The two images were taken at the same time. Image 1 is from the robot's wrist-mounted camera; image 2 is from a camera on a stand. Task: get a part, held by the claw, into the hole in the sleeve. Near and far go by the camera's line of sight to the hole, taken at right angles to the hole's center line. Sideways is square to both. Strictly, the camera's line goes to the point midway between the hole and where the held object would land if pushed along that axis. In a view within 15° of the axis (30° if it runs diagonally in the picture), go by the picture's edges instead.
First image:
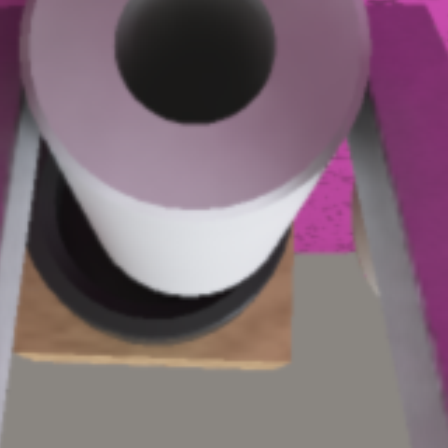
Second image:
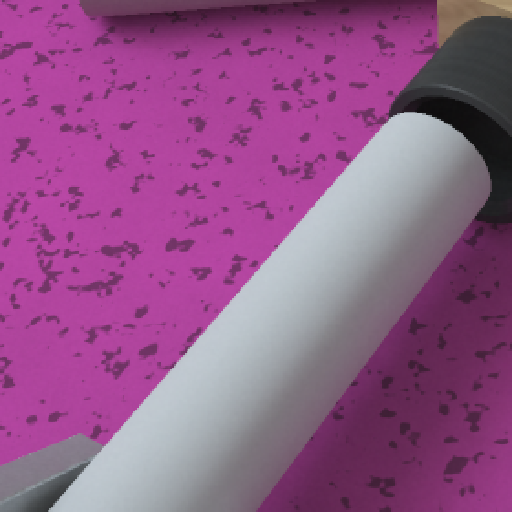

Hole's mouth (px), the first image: (156, 201)
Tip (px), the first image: (189, 195)
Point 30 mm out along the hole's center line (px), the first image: (155, 171)
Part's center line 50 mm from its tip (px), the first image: (191, 143)
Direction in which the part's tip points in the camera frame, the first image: [0.01, 0.13, 0.99]
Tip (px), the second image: (434, 163)
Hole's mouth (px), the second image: (462, 157)
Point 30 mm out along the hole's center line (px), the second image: (378, 263)
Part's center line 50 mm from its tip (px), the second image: (284, 351)
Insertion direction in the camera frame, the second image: [0.50, -0.59, 0.64]
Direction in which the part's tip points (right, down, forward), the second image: [0.49, -0.58, 0.65]
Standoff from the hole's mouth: 3.7 mm
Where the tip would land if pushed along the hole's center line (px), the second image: (444, 151)
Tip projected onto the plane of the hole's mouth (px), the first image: (188, 199)

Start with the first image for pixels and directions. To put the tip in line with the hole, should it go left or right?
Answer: Left

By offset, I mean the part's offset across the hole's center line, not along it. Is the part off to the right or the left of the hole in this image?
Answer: The right

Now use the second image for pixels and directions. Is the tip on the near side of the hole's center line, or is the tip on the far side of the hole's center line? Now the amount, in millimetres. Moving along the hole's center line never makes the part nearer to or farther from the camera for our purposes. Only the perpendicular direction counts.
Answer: Far side, 2.2 mm
